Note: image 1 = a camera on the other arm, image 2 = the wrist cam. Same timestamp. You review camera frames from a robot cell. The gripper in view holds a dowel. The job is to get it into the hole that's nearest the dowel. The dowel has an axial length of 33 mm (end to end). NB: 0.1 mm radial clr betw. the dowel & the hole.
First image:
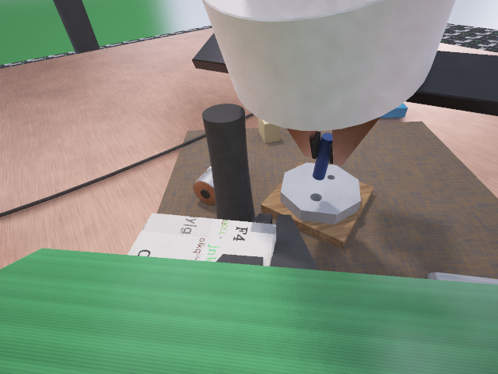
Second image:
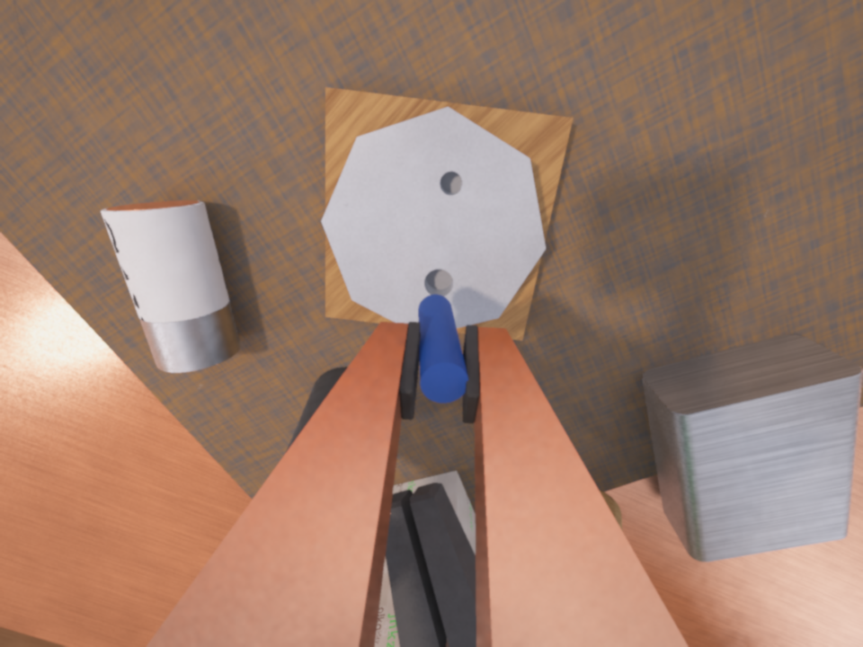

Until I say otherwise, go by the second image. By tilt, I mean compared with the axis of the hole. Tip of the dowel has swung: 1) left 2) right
1
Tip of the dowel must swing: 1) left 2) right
2
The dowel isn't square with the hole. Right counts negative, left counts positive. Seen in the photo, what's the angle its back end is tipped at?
-5.3°
